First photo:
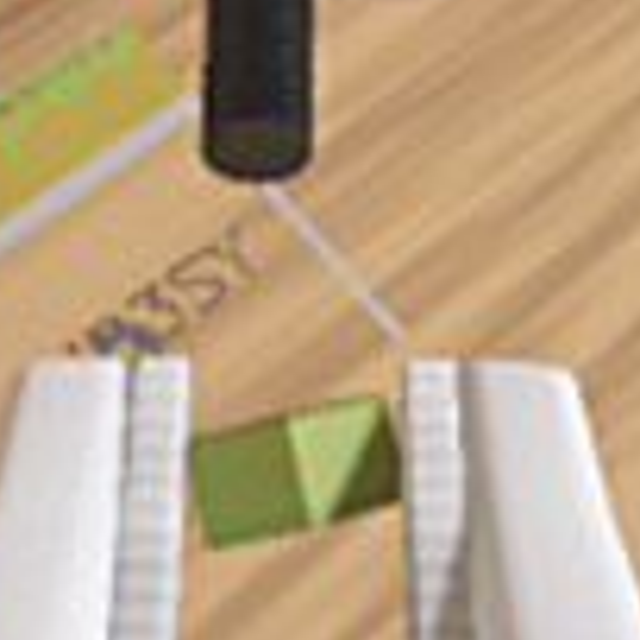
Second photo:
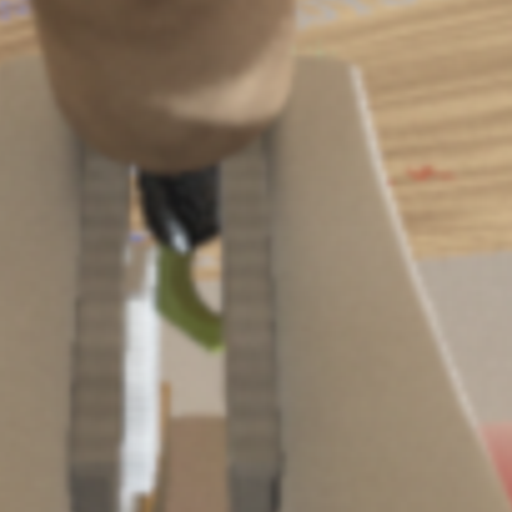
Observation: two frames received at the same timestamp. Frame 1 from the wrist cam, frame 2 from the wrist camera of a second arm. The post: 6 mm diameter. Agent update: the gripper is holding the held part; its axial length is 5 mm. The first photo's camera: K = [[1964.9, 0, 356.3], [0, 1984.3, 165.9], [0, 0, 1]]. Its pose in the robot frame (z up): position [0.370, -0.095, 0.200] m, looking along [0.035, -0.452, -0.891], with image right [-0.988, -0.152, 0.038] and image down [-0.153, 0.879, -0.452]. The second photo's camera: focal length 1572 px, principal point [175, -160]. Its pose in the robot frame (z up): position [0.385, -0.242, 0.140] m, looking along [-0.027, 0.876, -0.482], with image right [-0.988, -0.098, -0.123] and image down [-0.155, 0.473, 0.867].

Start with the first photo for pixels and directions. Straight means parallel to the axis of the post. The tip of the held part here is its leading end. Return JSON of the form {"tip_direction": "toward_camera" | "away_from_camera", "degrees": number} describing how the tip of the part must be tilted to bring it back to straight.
{"tip_direction": "away_from_camera", "degrees": 25}
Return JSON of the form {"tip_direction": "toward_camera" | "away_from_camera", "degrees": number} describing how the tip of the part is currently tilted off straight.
{"tip_direction": "toward_camera", "degrees": 25}
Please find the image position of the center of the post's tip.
[256, 157]
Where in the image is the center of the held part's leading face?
[280, 415]
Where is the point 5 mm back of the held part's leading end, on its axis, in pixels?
[305, 521]
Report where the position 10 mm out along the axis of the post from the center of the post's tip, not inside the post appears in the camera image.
[251, 335]
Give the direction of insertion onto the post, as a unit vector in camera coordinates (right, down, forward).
[0.00, -0.85, 0.53]
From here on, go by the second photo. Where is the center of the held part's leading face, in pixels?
[213, 276]
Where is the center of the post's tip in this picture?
[185, 209]
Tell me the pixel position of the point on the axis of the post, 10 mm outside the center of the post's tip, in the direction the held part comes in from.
[190, 261]
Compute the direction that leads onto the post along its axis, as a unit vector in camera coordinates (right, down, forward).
[-0.04, -0.56, -0.83]
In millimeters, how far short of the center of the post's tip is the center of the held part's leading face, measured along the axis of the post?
13.9 mm
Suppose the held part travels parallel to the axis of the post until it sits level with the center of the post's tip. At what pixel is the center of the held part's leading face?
[208, 206]
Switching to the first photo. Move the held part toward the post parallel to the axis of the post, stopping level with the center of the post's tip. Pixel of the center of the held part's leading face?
[285, 162]
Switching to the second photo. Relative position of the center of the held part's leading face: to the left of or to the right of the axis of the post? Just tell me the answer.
right
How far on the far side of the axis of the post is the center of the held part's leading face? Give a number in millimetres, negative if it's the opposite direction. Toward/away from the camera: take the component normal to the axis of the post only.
0.1
